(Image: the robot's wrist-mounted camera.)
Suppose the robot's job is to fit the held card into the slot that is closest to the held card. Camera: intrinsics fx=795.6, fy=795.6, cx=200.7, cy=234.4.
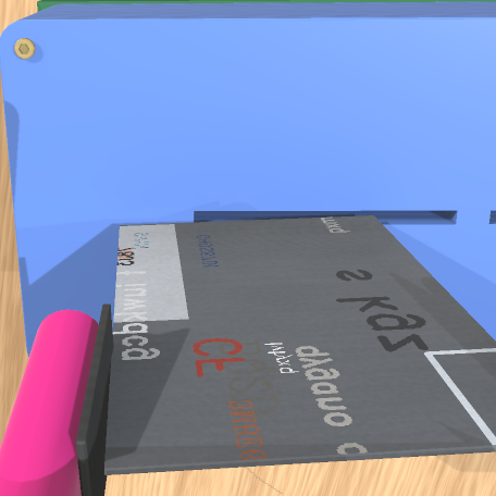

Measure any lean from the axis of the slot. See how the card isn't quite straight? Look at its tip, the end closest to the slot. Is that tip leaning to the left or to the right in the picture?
Left
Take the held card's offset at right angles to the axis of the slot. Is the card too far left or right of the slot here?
left
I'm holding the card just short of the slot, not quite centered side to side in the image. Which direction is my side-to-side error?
Leftward.
